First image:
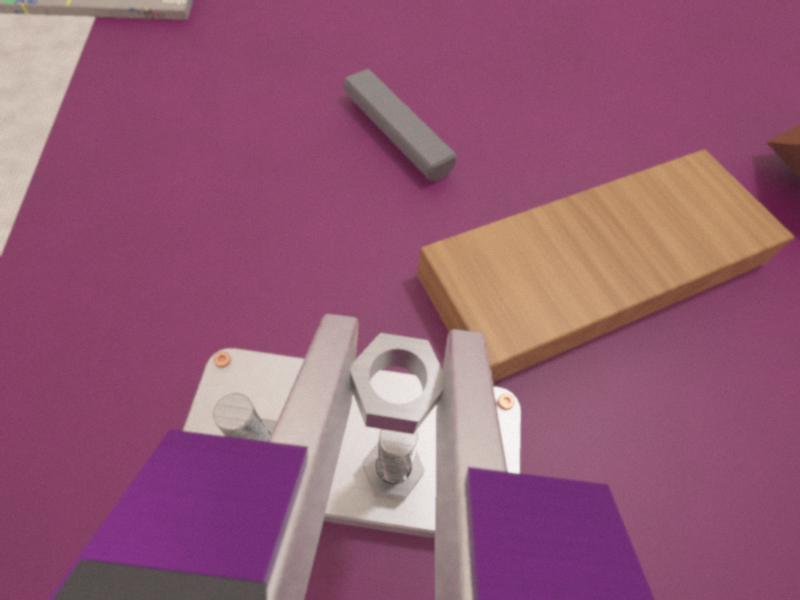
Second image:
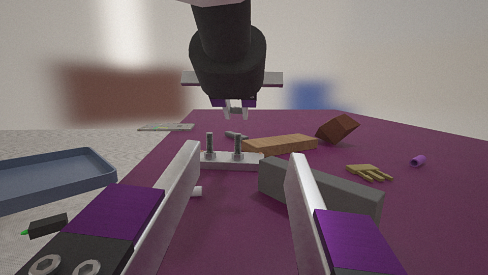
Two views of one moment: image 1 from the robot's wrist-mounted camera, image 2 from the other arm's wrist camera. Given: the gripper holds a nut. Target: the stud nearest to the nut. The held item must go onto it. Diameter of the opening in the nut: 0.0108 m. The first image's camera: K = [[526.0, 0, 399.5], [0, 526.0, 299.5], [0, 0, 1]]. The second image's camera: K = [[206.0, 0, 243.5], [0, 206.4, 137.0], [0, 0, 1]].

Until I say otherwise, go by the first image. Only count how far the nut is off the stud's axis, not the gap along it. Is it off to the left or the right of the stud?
left
